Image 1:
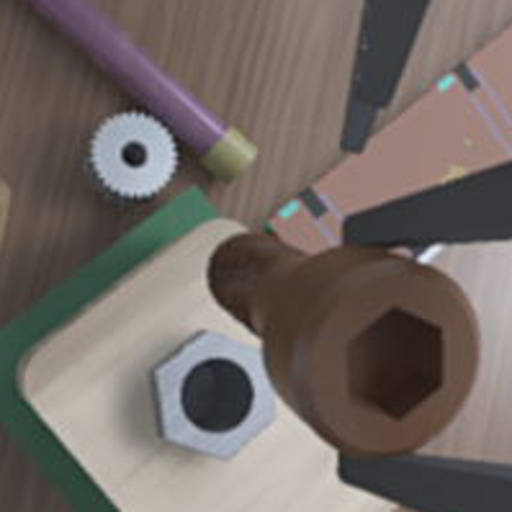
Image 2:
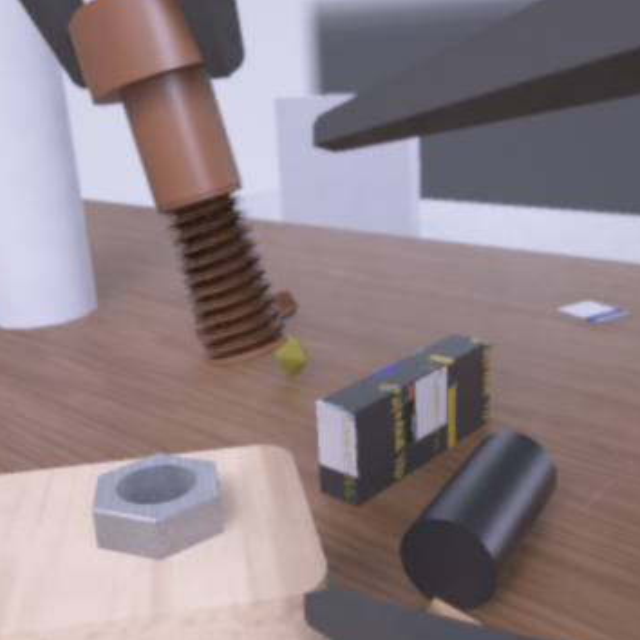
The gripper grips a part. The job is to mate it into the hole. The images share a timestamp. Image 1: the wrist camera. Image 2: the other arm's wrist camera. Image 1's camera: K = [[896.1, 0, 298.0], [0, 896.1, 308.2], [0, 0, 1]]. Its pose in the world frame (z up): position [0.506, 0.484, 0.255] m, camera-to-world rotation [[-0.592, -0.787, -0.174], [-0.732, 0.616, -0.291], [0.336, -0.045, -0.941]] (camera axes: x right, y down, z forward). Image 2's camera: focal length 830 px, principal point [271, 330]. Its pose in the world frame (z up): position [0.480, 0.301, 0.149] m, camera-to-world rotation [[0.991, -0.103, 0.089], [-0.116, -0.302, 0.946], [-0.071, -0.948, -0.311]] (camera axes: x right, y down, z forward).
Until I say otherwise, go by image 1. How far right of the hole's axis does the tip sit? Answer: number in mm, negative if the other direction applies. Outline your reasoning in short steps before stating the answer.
Tip at [247, 273], hole at [217, 395]
Gap along the axis ≈ 30.4 mm
Pushed straight in, it lands at [206, 285]
Its miss has a component of 11.4 px left
Scale that way ≈ 4.58 px/mm
Offset = 11.4 / 4.58 = 2.5 mm
Final answer: -2.5
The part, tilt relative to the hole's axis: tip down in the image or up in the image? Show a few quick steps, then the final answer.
Tip at [247, 273]
50 mm back along its center line: [356, 340]
If it were straight, that would be at [357, 241]
The difference has a component of 98.0 px down in the image
At about 7.75 px/mm, that's 98.0 / 7.75 = 12.6 mm
Its tail end leans asin(12.6 / 50) = 15° that way, so its tip points up in the image
Final answer: up
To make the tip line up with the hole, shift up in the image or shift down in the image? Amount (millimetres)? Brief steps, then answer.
Tip at [247, 273], hole at [217, 395]
Gap along the axis ≈ 30.4 mm
Pushed straight in, it lands at [206, 285]
Its miss has a component of 110.3 px up in the image
Scale that way ≈ 4.71 px/mm
Offset = 110.3 / 4.71 = 23.4 mm
Final answer: 23.4 mm down
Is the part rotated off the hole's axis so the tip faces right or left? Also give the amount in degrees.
1° left
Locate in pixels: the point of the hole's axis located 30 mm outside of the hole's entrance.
[259, 403]
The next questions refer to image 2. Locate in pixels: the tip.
[247, 352]
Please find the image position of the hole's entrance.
[156, 483]
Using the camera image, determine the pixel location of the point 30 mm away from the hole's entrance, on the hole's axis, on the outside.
[138, 343]
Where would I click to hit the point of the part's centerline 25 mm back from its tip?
[205, 216]
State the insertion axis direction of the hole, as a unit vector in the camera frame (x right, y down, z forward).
[0.07, 0.95, 0.31]
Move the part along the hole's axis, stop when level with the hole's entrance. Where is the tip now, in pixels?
[260, 503]
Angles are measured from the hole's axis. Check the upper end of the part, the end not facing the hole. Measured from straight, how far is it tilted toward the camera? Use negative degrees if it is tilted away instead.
-9°
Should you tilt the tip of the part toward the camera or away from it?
away
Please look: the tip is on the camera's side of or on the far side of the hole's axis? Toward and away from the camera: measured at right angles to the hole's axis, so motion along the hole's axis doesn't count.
camera's side
